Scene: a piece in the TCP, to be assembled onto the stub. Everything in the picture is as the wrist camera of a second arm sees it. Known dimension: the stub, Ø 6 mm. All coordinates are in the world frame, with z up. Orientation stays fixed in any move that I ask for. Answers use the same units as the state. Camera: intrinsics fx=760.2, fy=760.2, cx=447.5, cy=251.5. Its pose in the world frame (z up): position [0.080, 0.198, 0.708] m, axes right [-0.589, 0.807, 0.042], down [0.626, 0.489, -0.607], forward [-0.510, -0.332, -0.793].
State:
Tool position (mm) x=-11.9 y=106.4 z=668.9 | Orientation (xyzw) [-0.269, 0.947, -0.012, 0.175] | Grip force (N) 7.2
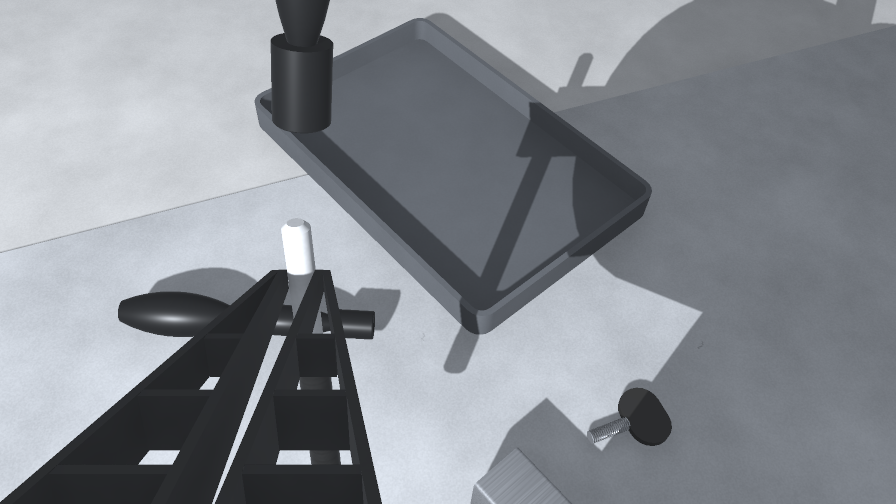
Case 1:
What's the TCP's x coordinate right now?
-11.9

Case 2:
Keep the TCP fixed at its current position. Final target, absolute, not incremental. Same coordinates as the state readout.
x=-11.9 y=106.4 z=668.9
